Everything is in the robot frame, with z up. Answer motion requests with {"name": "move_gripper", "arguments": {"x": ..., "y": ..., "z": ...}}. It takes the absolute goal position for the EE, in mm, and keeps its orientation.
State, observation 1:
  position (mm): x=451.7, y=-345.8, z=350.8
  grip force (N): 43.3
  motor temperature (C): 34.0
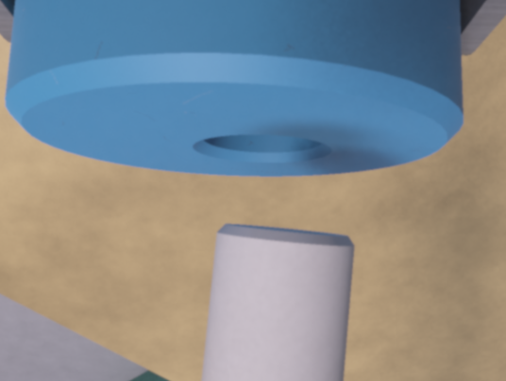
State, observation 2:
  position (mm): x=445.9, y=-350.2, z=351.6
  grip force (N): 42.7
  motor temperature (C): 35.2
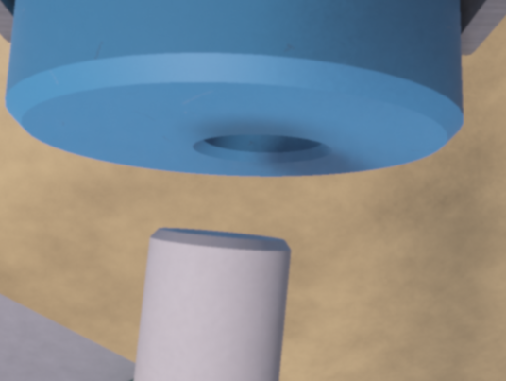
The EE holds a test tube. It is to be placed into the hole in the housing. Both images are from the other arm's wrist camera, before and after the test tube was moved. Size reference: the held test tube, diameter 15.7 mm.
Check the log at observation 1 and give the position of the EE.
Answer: x=451.7, y=-345.8, z=350.8
